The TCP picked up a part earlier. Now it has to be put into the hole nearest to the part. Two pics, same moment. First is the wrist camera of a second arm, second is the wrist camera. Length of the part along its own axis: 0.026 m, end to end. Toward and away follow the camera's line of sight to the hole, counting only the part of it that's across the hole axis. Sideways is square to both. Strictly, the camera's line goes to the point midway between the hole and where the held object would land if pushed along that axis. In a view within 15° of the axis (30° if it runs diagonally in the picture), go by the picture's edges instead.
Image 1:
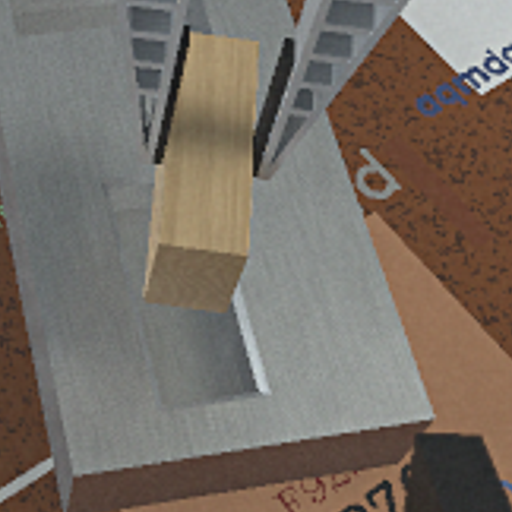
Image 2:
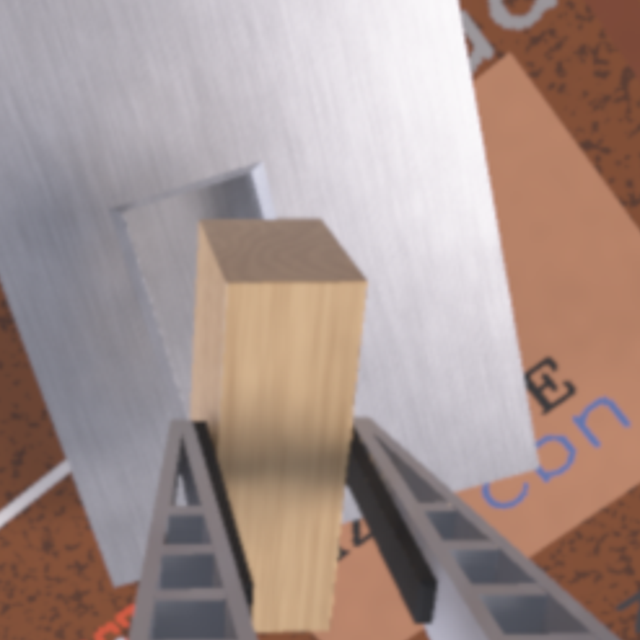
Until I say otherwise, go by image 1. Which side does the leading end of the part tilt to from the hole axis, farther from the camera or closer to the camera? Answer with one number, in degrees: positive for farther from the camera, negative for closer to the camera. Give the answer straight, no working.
0
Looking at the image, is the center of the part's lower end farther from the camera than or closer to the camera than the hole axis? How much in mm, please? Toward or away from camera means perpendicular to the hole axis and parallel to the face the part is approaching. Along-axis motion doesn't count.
farther, 5.6 mm
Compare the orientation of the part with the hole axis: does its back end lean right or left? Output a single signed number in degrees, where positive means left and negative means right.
0
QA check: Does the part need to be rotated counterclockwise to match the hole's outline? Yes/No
Yes
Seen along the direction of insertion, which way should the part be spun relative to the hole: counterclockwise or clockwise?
It should be spun counterclockwise.
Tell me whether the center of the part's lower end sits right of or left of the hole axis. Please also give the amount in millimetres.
left, 3.1 mm
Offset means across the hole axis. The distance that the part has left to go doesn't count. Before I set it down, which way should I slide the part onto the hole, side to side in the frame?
Right
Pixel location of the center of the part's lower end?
[192, 201]
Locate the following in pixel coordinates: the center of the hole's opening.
[182, 282]
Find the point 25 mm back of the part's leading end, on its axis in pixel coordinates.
[210, 139]
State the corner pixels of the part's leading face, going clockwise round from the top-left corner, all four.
[162, 98], [238, 109], [226, 313], [143, 302]
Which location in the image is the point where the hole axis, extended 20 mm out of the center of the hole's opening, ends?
[194, 241]
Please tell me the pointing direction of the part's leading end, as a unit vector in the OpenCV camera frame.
[-0.06, 0.51, 0.86]
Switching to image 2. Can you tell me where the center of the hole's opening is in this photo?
[231, 346]
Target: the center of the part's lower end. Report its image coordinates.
[248, 384]
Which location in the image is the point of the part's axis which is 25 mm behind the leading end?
[280, 465]
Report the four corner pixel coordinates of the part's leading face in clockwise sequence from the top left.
[198, 219], [321, 217], [292, 531], [184, 533]
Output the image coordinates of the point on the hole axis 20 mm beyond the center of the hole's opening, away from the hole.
[250, 396]
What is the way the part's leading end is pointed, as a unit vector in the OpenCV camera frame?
[-0.03, -0.39, 0.92]
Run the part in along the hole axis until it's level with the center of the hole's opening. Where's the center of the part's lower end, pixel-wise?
[222, 316]
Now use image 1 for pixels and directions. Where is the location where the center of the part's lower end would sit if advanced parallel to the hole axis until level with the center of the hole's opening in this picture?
[175, 260]
